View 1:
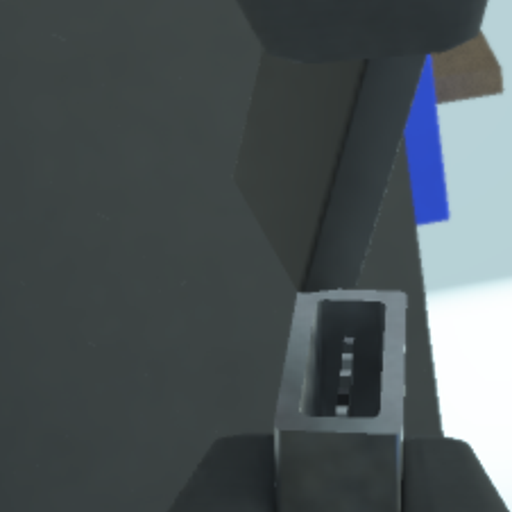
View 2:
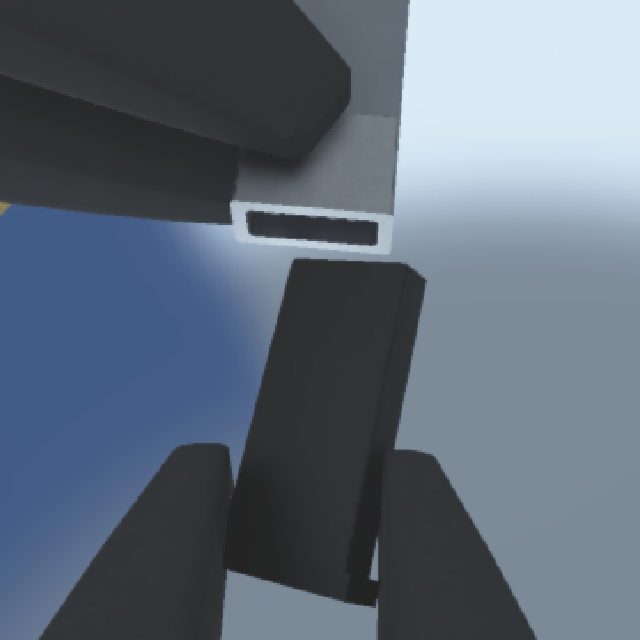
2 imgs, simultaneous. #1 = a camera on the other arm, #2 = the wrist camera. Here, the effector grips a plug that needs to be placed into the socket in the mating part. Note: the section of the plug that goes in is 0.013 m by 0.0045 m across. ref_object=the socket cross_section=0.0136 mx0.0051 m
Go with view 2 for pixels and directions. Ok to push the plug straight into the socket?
Not yet. Tilt the plug's back end 7 deg right and 14 deg towards the camera, pivoting on its tip. Roll it 29 deg clockwise, as seen from its back end. Move the plug 5.0 mm left and 4.4 mm away from the camera. Then slide it straight in.
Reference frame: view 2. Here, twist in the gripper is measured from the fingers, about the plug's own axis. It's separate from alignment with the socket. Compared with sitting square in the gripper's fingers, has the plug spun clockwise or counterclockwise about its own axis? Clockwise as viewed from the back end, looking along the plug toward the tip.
counterclockwise
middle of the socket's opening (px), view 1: x=345, y=354
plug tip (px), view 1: x=291, y=231
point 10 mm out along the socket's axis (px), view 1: x=346, y=222
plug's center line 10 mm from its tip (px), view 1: x=323, y=112
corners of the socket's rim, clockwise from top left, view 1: x=316, y=299, x=386, y=301, x=379, y=418, x=298, y=415
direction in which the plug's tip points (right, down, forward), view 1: [-0.24, 0.86, 0.46]
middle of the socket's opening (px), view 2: x=312, y=228
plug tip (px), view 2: x=358, y=267
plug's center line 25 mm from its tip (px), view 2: x=296, y=547
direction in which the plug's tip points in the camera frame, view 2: [0.22, -0.89, 0.41]
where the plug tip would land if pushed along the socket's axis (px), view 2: x=364, y=211
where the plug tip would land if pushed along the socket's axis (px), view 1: x=292, y=309
